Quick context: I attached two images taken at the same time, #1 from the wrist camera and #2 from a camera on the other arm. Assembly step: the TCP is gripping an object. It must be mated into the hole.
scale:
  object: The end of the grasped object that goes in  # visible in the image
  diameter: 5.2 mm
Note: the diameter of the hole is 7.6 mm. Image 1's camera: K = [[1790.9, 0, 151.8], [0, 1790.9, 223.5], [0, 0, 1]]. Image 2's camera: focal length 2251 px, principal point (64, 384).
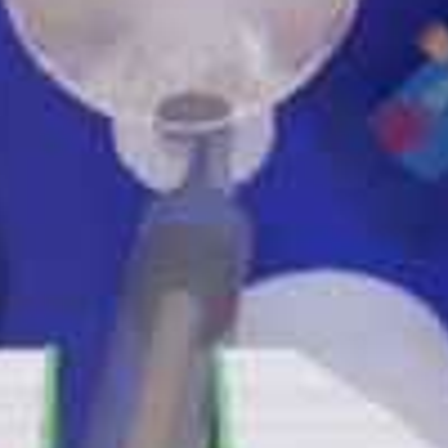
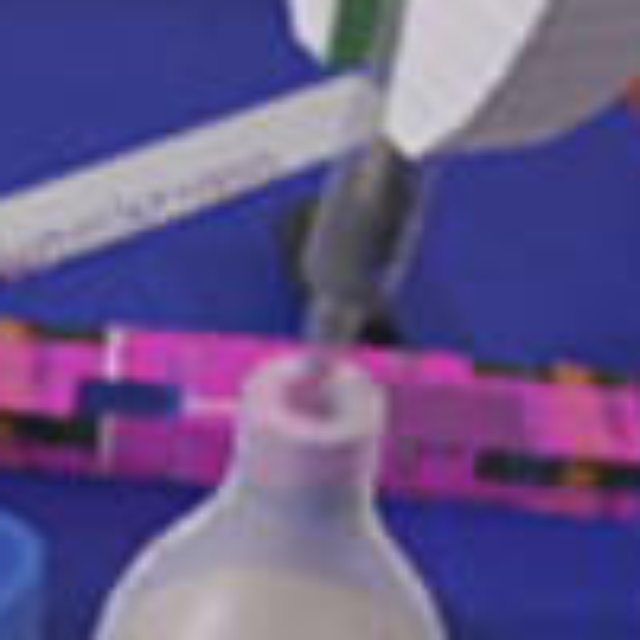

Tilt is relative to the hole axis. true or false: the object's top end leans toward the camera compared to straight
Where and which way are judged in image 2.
true
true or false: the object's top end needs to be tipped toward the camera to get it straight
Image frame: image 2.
false
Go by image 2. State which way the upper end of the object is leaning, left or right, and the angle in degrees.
Right, 7 degrees
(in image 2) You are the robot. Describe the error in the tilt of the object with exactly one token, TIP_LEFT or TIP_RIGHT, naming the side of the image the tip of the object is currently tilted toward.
TIP_LEFT
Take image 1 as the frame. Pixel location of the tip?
(214, 152)
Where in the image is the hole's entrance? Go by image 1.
(193, 127)
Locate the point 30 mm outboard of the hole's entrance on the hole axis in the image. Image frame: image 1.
(207, 316)
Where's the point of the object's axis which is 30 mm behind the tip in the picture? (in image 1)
(169, 359)
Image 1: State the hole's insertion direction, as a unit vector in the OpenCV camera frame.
[-0.01, -0.52, 0.85]
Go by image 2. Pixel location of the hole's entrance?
(314, 397)
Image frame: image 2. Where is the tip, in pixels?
(319, 364)
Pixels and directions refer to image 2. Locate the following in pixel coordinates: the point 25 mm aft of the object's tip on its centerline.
(378, 183)
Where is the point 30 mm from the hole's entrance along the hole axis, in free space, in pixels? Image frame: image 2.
(353, 153)
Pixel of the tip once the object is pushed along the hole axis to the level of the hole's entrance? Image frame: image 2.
(315, 386)
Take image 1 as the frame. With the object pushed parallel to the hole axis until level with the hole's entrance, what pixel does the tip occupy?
(212, 136)
